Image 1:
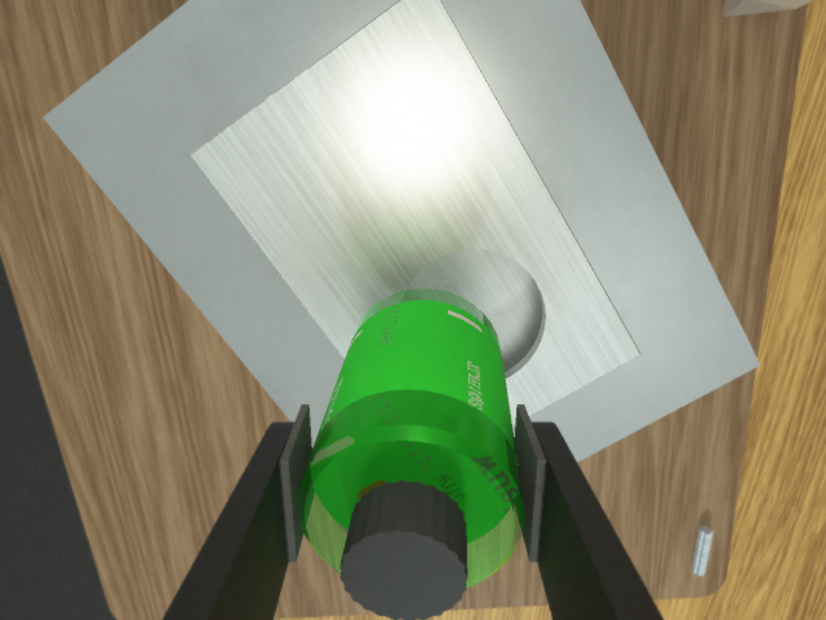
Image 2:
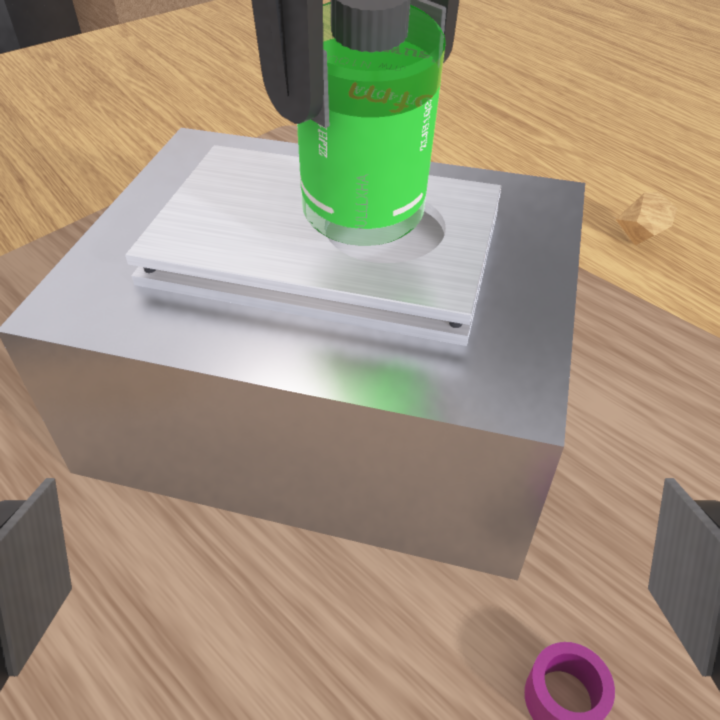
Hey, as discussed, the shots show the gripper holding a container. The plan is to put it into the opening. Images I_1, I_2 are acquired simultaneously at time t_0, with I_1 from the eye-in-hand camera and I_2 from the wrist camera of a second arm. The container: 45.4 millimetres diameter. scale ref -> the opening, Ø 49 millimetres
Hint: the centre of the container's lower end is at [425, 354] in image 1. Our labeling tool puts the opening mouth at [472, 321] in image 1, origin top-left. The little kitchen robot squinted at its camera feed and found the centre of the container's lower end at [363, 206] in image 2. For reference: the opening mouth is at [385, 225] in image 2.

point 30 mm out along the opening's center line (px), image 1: [482, 357]
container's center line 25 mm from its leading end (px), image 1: [421, 401]
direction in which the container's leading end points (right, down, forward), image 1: [0.07, -0.43, 0.90]
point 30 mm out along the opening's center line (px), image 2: [387, 158]
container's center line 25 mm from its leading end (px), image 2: [365, 150]
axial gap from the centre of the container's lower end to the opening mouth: 18.2 mm
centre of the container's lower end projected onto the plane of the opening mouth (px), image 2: [363, 246]
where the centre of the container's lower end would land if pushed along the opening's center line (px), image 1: [424, 333]
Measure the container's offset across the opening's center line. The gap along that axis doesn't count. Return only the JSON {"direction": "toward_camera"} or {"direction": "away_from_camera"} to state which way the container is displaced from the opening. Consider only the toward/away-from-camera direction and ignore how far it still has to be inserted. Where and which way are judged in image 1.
{"direction": "away_from_camera"}
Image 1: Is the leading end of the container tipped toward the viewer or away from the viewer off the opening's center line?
toward
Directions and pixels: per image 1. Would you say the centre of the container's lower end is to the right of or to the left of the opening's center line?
left
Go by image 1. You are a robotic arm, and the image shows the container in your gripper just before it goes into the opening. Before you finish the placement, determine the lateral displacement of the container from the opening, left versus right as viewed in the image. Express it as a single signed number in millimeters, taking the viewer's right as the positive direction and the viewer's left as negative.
-16.4 mm
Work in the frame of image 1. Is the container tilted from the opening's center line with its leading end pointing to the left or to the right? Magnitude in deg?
right, 5.2°
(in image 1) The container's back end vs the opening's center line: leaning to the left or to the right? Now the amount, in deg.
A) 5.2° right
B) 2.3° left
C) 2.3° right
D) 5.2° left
D
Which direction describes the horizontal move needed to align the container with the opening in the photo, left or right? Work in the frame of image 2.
Right
